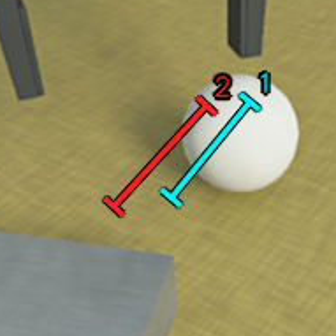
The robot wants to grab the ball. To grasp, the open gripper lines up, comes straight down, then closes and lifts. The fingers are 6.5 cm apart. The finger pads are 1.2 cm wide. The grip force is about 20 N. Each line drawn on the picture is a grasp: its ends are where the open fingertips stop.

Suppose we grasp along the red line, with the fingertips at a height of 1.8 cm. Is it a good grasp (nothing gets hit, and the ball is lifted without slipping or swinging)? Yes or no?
No
